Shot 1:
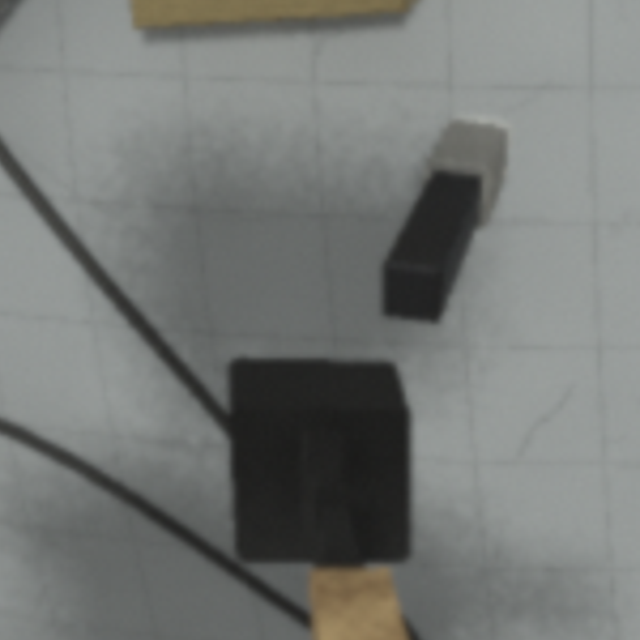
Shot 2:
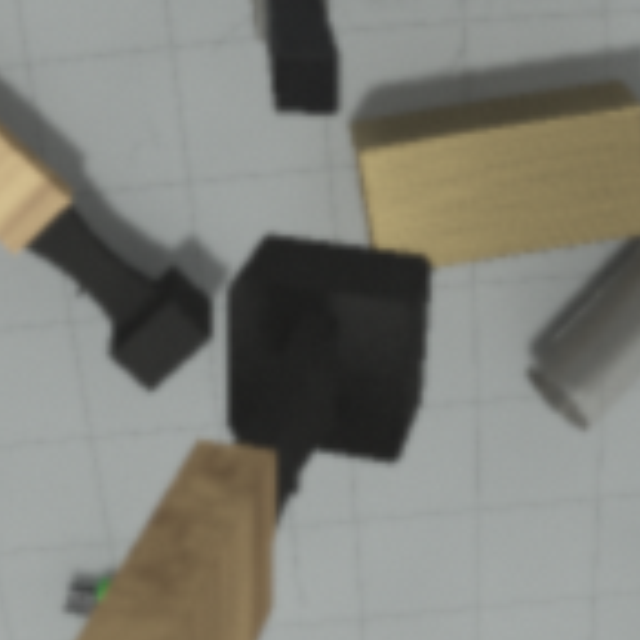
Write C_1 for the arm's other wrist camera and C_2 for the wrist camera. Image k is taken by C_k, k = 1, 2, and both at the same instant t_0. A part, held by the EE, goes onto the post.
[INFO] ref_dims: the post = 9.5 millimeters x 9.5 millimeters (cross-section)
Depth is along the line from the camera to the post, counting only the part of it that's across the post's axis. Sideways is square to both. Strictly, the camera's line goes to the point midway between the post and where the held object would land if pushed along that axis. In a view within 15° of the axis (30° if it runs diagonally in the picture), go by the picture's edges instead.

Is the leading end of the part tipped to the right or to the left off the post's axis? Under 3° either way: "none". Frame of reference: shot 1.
left
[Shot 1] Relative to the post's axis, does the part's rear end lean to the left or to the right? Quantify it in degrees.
right, 16°
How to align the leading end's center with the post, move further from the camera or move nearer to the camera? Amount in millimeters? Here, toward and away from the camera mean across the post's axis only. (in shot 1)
further, 8 mm
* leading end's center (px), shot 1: (313, 434)
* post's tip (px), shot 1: (410, 294)
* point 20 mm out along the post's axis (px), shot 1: (385, 350)
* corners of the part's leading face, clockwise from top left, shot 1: (227, 355), (398, 359), (396, 505), (232, 505)
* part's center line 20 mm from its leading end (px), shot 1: (329, 529)
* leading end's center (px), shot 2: (343, 321)
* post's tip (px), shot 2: (307, 85)
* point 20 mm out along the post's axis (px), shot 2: (316, 127)
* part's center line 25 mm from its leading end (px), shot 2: (282, 438)
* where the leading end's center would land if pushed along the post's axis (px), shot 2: (310, 141)
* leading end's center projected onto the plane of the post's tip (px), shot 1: (409, 241)
